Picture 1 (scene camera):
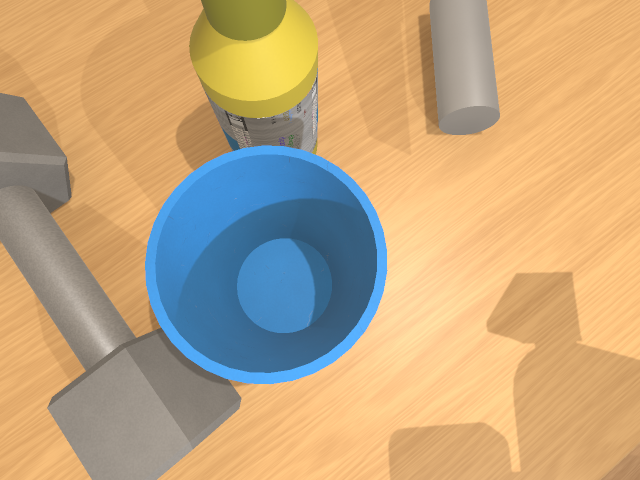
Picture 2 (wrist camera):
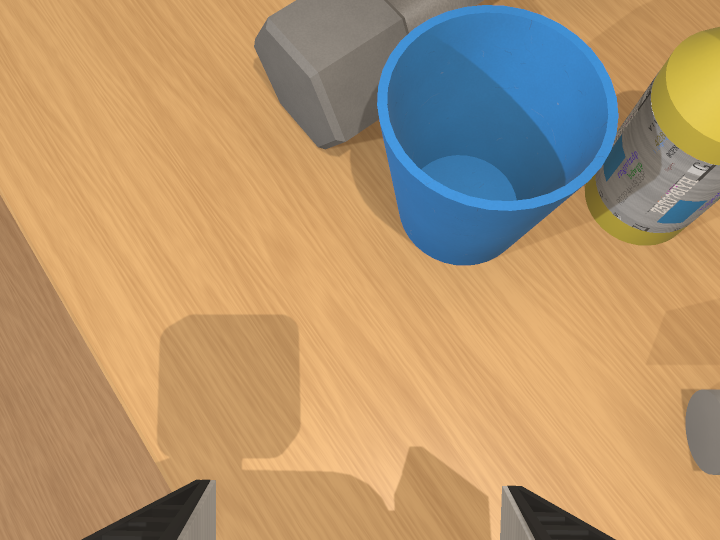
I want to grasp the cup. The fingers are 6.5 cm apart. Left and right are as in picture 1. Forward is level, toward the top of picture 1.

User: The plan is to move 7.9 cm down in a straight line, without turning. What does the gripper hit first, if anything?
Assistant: Nothing
